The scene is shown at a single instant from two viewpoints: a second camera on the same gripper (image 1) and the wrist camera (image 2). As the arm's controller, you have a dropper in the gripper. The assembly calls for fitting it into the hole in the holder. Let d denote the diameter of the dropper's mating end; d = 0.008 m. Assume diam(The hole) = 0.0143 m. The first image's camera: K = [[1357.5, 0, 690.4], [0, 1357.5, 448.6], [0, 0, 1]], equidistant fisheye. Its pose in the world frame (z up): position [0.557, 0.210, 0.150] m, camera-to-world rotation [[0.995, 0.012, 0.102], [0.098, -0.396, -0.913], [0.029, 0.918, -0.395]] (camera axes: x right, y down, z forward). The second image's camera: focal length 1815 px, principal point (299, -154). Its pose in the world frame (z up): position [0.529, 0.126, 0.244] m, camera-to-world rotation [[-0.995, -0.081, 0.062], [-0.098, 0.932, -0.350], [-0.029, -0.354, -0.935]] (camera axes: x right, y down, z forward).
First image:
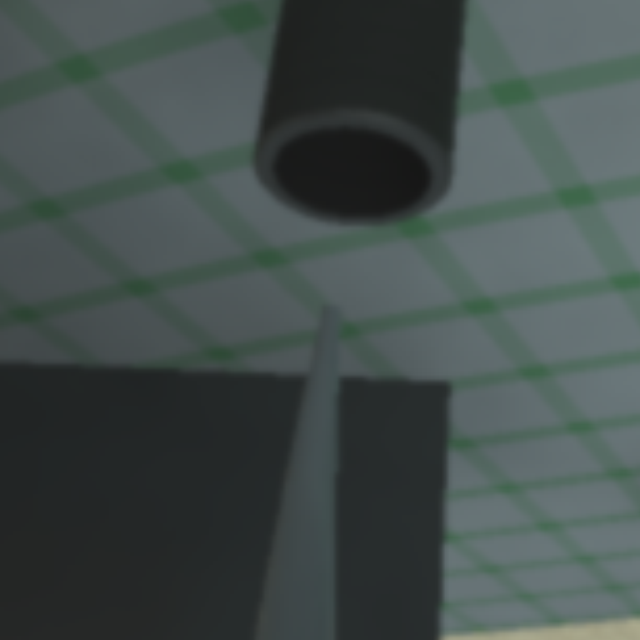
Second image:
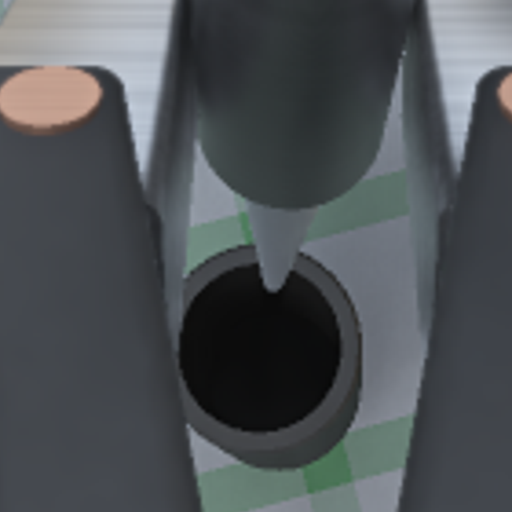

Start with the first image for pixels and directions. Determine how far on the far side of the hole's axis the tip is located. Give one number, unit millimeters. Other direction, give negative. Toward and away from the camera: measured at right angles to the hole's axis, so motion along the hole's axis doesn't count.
4.5
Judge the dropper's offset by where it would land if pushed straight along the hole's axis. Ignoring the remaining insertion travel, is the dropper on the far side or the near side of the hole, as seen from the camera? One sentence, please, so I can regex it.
It is on the far side.
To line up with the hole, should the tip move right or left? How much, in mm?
0.5 mm right
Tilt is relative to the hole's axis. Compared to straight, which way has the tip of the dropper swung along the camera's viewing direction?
Toward the camera
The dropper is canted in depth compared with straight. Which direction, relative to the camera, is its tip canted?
Toward the camera
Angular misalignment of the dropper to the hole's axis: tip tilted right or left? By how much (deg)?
2° right
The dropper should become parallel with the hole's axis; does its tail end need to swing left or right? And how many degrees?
2° right
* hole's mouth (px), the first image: (352, 174)
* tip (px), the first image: (331, 307)
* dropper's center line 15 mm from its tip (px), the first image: (311, 475)
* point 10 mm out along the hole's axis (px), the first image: (341, 271)
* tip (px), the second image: (273, 281)
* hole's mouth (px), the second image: (259, 346)
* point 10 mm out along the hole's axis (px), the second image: (253, 335)
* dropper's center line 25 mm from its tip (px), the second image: (283, 186)
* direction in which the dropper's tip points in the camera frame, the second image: [-0.04, 0.48, 0.88]
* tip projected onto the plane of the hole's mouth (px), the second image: (279, 297)
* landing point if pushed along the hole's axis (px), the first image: (343, 201)
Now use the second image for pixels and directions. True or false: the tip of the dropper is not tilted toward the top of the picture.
True
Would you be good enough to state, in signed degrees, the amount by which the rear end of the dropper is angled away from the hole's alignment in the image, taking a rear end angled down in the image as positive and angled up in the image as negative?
-8°
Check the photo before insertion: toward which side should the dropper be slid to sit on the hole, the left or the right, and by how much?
The left, 1.7 mm
